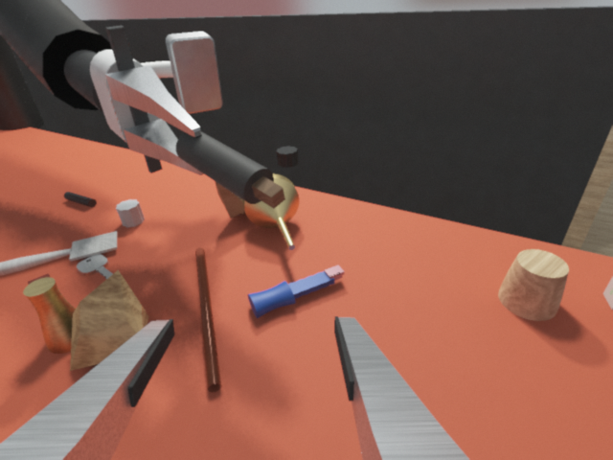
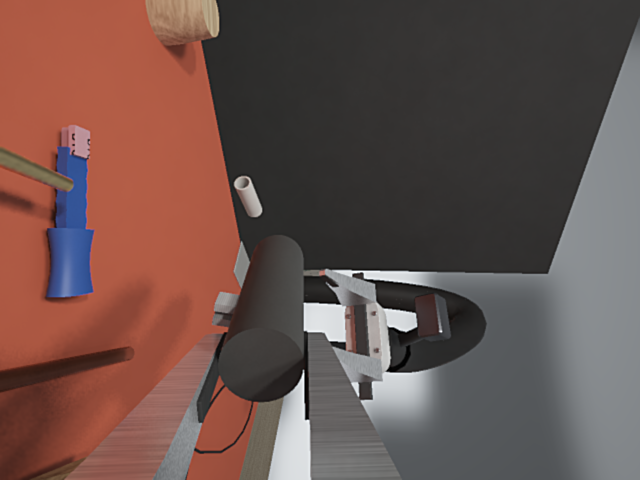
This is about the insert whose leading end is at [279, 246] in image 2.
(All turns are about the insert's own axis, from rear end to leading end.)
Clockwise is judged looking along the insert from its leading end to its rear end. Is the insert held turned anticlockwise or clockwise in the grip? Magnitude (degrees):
11.8° anticlockwise
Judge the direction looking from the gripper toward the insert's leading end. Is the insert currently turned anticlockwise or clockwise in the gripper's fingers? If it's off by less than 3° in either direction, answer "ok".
Clockwise
